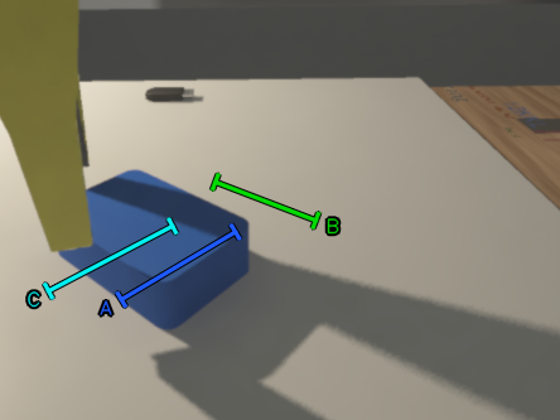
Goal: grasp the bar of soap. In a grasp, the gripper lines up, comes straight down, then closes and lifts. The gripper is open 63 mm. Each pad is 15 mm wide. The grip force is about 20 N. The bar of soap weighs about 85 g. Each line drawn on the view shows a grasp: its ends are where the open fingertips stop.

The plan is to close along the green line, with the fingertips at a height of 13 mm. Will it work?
No
